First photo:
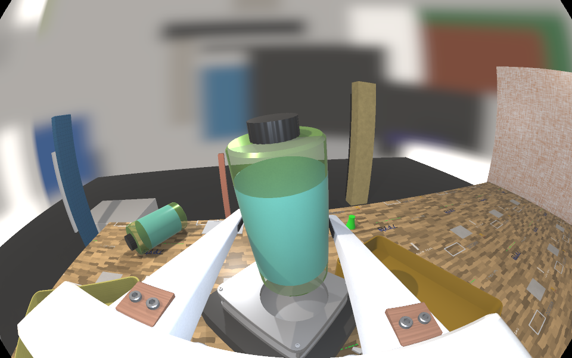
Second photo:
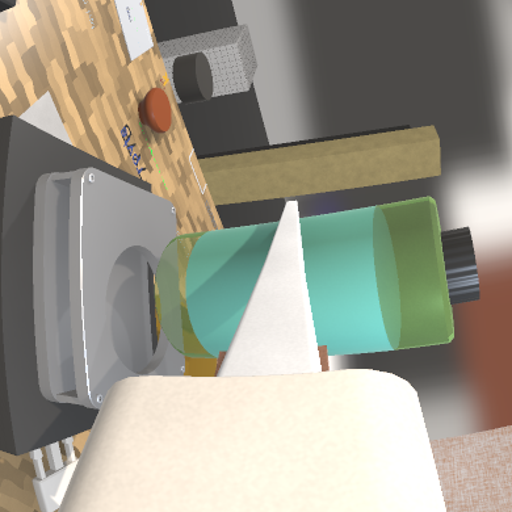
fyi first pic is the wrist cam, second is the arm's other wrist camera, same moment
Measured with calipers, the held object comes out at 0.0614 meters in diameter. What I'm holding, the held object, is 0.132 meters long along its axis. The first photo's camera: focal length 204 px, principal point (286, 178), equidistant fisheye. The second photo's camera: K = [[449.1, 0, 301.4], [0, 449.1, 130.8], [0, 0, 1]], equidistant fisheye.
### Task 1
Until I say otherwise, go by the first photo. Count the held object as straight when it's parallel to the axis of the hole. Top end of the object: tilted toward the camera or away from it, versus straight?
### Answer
Toward
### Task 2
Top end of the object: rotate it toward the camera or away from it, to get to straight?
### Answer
Away
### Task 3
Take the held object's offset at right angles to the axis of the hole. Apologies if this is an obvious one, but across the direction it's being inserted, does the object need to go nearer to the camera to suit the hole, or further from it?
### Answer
nearer
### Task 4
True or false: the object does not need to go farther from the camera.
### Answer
True
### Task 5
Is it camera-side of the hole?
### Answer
No.
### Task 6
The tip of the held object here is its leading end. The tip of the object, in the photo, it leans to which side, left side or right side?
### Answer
right
